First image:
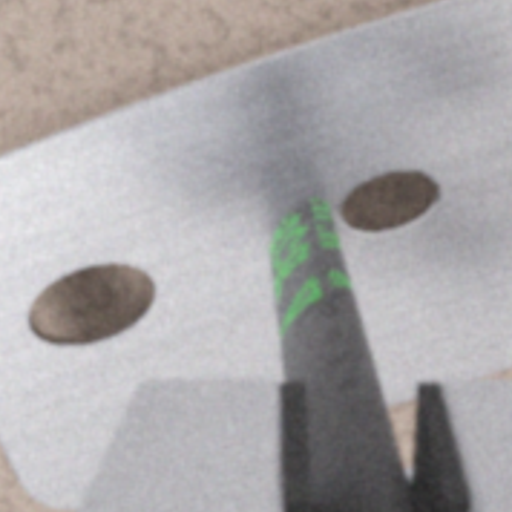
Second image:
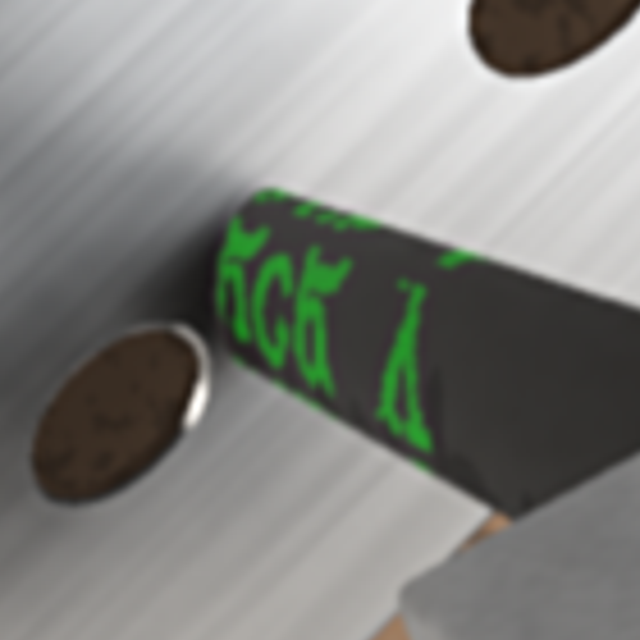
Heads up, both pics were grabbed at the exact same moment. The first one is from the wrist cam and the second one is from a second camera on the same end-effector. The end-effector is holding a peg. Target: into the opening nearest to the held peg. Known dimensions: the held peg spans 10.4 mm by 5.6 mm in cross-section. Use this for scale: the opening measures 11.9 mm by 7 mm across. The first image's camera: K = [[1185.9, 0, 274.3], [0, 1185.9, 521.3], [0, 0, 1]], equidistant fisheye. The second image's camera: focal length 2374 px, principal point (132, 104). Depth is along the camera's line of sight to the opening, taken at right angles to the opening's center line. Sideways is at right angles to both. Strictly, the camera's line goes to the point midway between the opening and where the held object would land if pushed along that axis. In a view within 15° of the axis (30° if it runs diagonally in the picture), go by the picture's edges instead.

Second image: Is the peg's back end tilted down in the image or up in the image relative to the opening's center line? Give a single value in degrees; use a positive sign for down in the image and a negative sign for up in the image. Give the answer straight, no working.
0
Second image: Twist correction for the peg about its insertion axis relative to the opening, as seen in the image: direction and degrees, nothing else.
clockwise 40°
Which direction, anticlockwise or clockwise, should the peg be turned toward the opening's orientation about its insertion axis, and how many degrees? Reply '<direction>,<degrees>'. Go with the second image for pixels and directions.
clockwise,40
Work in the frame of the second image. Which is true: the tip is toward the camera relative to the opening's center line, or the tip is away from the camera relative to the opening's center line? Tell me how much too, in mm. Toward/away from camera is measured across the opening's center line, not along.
away, 3 mm
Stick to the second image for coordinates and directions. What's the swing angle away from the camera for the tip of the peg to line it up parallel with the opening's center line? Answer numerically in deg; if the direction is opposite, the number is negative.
0
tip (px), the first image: (299, 235)
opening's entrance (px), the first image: (389, 202)
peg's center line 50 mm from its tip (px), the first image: (337, 426)
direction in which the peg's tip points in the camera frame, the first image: [-0.04, -0.52, 0.85]
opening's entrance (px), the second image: (118, 414)
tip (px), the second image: (261, 277)
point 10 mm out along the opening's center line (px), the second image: (167, 452)
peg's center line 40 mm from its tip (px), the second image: (571, 416)
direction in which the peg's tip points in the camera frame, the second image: [-0.26, -0.07, 0.96]
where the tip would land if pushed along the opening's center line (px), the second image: (257, 275)
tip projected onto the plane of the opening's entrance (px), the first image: (299, 233)
